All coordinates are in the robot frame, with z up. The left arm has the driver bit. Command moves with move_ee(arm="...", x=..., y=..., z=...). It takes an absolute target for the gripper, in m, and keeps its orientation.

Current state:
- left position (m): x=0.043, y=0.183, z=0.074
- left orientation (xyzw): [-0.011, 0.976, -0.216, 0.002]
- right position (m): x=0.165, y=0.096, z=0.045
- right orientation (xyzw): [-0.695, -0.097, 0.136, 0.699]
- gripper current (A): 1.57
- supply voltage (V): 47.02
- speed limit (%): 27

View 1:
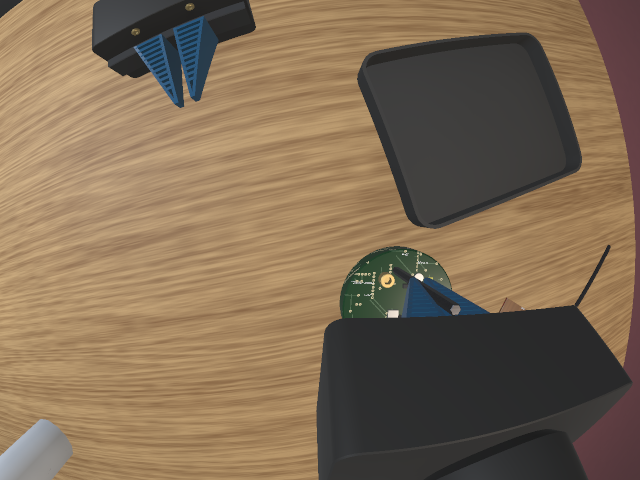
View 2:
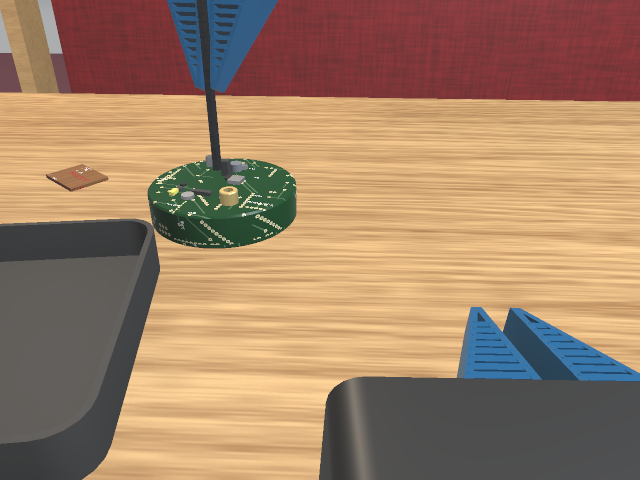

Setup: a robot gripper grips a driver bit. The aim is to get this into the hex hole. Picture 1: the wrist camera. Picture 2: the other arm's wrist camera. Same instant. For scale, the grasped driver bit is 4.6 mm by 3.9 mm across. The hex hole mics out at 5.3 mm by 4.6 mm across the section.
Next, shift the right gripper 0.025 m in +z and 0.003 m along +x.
move_ee(arm="right", x=0.168, y=0.096, z=0.070)
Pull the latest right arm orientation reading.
[-0.695, -0.097, 0.136, 0.699]
